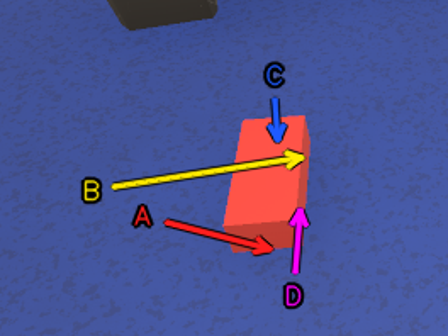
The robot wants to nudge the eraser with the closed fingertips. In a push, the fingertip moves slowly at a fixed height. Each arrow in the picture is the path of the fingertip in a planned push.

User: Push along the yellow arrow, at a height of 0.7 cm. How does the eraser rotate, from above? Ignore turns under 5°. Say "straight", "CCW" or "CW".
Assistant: CW
